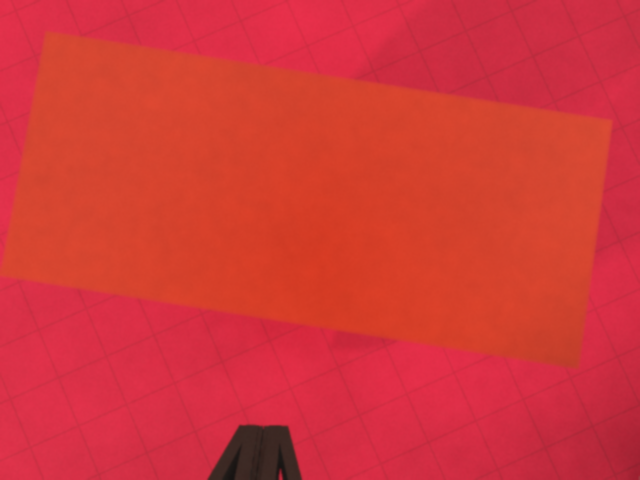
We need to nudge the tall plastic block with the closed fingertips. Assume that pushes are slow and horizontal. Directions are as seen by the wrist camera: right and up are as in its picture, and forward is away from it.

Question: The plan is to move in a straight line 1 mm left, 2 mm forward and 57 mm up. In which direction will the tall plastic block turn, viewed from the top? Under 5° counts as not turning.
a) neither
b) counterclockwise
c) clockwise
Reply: c

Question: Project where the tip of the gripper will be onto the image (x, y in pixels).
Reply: [260, 197]

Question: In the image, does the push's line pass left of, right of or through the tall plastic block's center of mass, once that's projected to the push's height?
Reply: Left of it

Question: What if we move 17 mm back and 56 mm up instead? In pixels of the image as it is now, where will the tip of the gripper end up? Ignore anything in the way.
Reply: [254, 190]

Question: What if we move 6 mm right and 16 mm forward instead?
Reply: [292, 413]

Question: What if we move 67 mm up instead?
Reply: [264, 153]
